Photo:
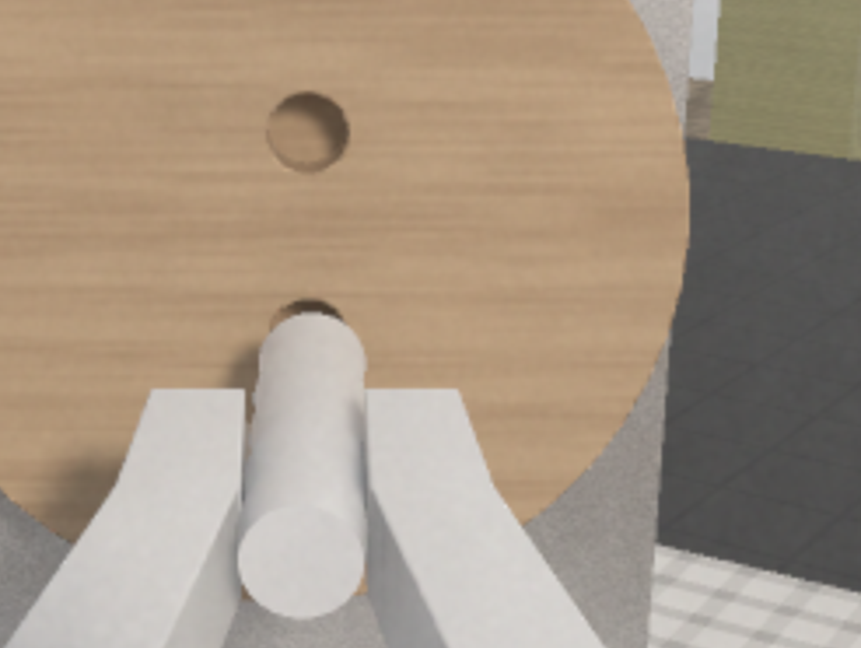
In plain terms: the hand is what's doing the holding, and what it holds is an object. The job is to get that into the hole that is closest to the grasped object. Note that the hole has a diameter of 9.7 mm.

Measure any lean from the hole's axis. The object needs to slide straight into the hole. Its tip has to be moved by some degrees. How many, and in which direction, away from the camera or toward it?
2 degrees, away from the camera.

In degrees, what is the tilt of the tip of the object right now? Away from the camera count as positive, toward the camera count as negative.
-2°

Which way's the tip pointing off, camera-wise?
Toward the camera.

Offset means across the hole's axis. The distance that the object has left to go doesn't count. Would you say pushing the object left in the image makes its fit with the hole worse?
No

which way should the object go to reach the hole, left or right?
left

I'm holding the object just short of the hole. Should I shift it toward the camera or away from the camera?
I should shift it away from the camera.
